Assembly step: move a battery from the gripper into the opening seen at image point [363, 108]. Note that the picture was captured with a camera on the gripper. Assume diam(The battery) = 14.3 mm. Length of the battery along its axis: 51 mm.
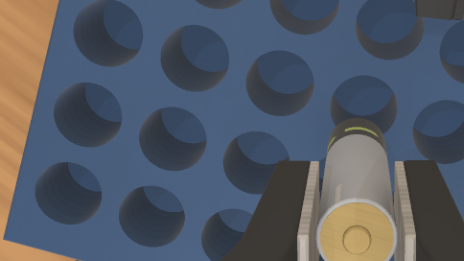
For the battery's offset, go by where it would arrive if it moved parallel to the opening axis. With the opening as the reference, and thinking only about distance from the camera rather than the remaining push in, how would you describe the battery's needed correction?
Closer to the camera
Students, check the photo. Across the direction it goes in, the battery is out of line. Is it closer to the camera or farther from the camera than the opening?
Farther
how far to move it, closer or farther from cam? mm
closer, 9.1 mm
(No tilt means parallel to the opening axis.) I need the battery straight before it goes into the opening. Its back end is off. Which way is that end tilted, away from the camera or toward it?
Toward the camera.
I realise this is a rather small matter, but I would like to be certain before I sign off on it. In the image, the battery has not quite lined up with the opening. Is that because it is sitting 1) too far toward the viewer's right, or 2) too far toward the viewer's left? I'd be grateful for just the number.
2
